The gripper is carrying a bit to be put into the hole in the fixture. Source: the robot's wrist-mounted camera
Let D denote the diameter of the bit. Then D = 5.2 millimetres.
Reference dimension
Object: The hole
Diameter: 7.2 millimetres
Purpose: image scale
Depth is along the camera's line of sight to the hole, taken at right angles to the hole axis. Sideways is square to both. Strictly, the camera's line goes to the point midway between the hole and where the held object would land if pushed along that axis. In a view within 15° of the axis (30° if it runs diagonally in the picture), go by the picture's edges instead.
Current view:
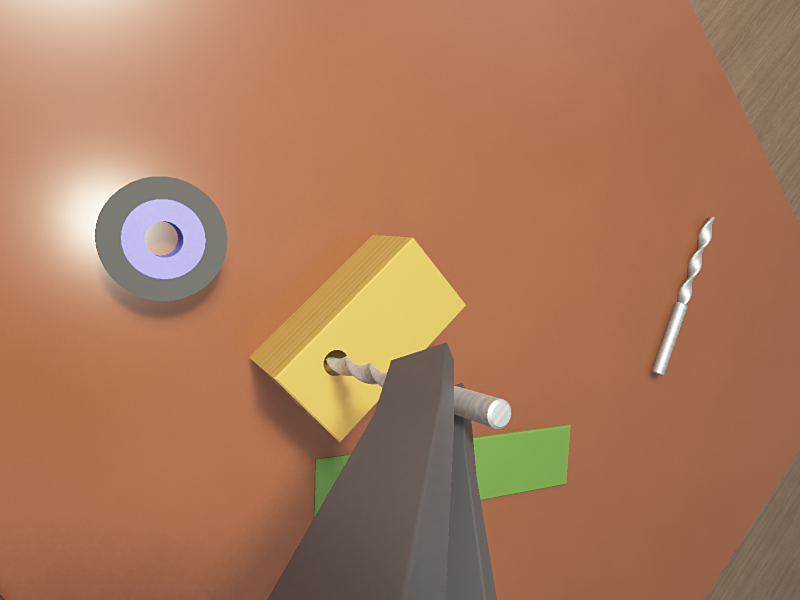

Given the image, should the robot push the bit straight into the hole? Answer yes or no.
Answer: No. Swing the bit's back end 5 degrees toward the bottom of the picture, pivoting on its leading end. Then slide it straight in.
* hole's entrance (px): (336, 362)
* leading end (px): (334, 362)
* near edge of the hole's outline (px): (325, 356)
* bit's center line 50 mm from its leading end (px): (438, 394)
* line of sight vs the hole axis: 24 degrees
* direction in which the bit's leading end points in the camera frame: [-0.50, -0.05, 0.86]
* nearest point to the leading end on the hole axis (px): (336, 363)
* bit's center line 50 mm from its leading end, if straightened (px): (425, 414)
